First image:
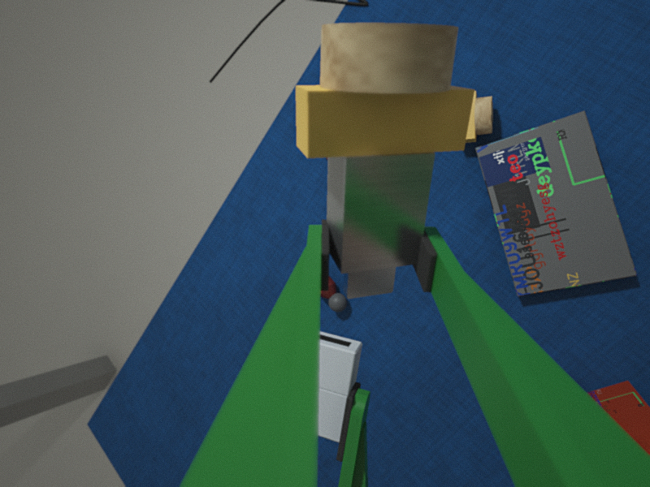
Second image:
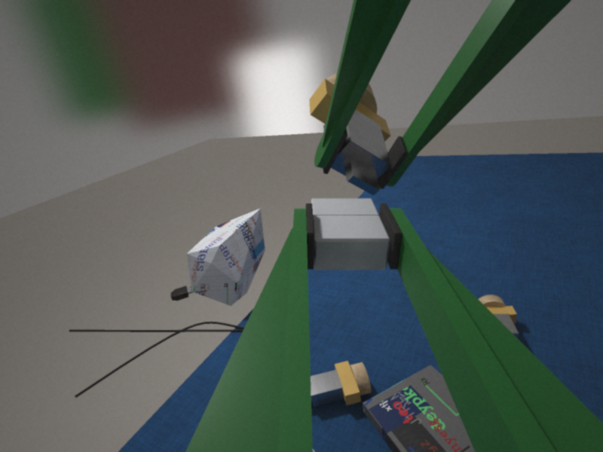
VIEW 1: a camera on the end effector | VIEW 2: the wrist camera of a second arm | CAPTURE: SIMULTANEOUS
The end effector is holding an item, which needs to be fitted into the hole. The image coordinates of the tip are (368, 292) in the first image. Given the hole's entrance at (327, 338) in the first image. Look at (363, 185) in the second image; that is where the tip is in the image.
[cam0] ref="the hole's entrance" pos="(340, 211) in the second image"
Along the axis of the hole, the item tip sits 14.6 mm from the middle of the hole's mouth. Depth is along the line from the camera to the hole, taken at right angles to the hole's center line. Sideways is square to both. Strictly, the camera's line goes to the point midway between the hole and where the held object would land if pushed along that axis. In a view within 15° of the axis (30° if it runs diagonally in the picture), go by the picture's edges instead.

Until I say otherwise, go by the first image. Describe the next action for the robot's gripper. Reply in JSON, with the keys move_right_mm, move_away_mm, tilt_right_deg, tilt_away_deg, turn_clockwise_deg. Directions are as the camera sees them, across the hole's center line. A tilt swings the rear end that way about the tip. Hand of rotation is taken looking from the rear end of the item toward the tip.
{"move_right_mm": -8.0, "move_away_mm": 3.9, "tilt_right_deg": 5, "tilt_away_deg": 21, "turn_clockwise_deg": 34}

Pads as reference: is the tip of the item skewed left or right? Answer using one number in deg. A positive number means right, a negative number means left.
0

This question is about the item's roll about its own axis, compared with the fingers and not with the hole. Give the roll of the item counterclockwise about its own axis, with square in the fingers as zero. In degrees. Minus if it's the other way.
15
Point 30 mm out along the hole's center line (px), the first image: (346, 223)
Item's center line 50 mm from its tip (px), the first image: (386, 62)
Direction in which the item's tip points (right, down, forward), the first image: [-0.02, 0.89, 0.45]
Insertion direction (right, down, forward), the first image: [-0.15, 0.98, 0.12]
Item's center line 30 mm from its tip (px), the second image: (352, 132)
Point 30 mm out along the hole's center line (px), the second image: (332, 176)
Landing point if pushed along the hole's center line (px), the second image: (371, 204)
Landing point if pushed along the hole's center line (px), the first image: (358, 350)
